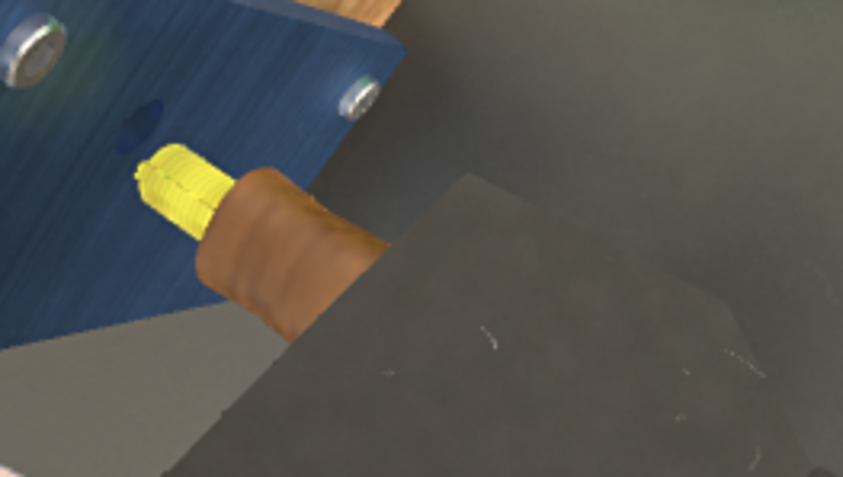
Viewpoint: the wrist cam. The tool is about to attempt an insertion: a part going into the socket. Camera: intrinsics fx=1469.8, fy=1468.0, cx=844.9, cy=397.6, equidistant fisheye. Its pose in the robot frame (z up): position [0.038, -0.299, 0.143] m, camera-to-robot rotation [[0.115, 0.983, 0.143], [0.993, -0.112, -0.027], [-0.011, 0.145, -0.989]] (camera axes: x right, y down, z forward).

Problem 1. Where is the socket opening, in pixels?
(139, 127)
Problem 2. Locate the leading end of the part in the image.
(163, 173)
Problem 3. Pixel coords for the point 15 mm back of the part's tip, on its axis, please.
(324, 284)
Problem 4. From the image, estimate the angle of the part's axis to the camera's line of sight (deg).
54 degrees
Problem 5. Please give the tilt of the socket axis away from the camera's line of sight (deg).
67 degrees
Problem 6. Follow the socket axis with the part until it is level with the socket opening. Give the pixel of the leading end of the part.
(121, 135)
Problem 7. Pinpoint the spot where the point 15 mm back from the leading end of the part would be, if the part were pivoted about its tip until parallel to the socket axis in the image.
(327, 316)
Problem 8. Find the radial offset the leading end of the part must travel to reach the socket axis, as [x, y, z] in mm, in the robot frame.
[-0.5, 0.5, -1.8]
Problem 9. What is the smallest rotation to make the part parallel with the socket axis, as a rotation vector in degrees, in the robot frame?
[-9, 9, -9]
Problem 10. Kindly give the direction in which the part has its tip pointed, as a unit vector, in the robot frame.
[-0.58, -0.78, -0.22]
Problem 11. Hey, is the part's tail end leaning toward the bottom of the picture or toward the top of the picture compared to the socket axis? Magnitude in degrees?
Up, 5 degrees
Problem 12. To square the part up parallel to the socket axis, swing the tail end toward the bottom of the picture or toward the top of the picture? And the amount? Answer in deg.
Down, 5 degrees
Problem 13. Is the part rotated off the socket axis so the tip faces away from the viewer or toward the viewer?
Away
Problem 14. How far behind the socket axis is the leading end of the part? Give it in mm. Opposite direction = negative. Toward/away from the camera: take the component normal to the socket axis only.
-2
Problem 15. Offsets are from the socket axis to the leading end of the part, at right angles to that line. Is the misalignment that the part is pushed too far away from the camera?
No
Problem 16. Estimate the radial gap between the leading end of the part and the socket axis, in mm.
2 mm
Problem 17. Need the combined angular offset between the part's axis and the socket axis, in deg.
16 degrees
